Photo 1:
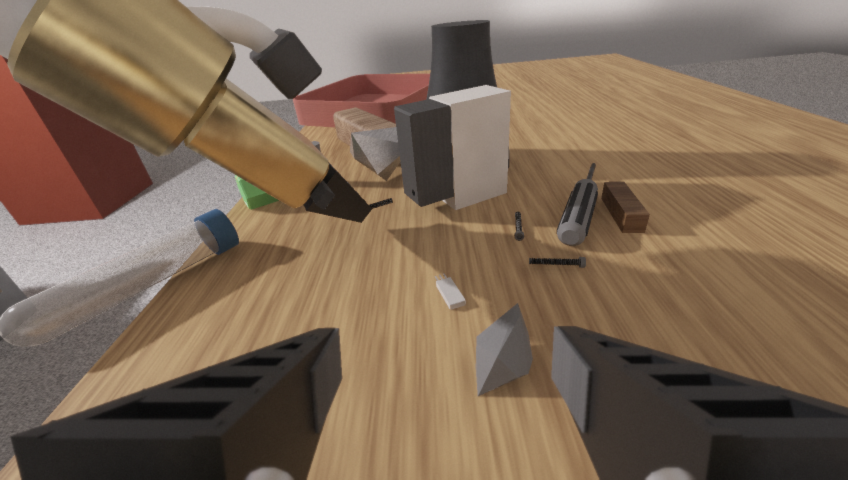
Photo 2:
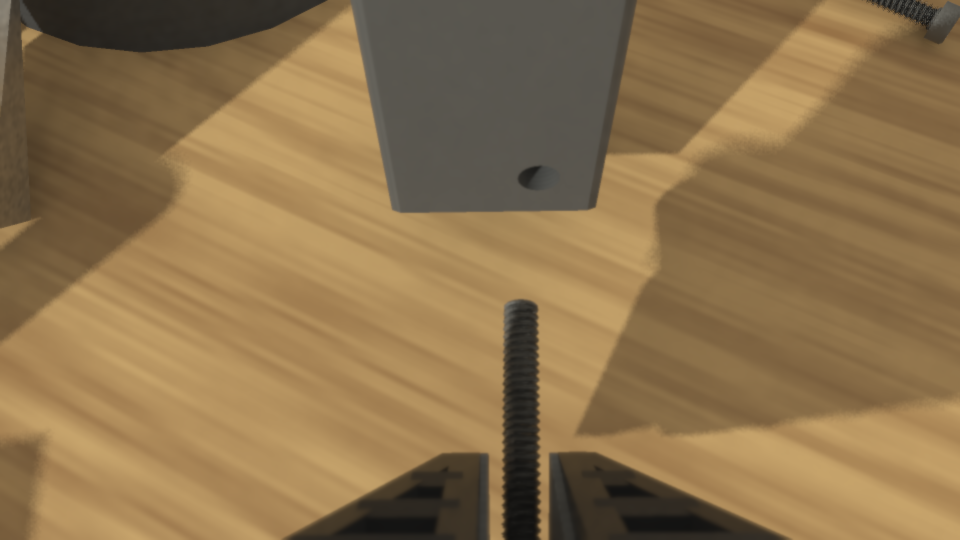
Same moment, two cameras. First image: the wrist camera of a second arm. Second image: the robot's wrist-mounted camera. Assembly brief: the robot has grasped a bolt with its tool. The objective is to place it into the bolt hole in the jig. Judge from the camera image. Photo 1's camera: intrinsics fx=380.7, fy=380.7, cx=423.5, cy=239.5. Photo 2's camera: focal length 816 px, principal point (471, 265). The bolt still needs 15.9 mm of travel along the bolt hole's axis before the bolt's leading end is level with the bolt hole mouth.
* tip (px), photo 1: (391, 200)
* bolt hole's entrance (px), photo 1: (413, 192)
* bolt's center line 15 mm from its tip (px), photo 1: (371, 206)
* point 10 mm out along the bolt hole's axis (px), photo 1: (400, 196)
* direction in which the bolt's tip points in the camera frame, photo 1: [0.89, -0.31, 0.33]
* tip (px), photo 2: (520, 306)
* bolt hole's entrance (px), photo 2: (538, 178)
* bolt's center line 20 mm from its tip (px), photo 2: (521, 486)
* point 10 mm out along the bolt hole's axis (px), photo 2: (542, 250)
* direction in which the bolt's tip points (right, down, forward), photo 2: [0.03, -0.88, 0.48]
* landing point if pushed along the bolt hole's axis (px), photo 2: (516, 188)
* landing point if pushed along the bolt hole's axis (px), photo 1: (412, 194)

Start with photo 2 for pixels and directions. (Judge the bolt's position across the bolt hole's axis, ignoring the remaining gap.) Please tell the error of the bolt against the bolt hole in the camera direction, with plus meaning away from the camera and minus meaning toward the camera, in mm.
+1.9 mm

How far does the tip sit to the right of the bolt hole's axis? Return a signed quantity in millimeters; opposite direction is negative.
-2.7

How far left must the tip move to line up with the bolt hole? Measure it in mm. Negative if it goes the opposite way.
-2.7

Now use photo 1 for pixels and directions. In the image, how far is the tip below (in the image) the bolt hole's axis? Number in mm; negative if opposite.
0.6
